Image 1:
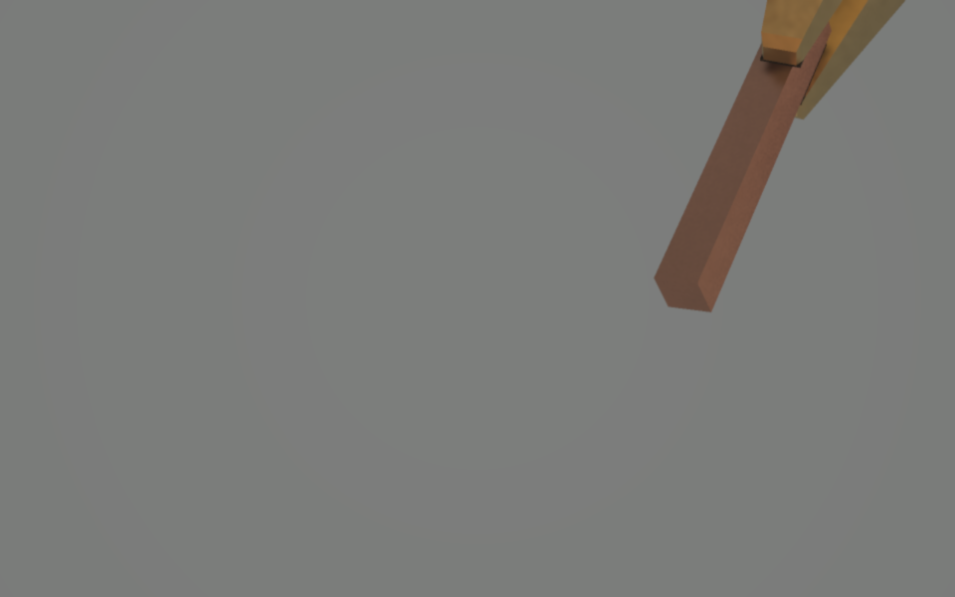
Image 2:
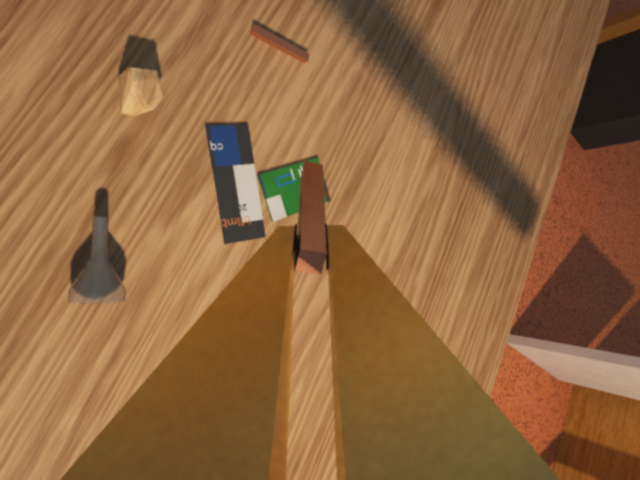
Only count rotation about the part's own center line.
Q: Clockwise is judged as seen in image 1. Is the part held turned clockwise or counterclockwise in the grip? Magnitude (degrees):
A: counterclockwise, 13.2°
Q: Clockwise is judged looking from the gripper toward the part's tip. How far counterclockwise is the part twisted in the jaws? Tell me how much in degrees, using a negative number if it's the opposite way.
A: -13.2
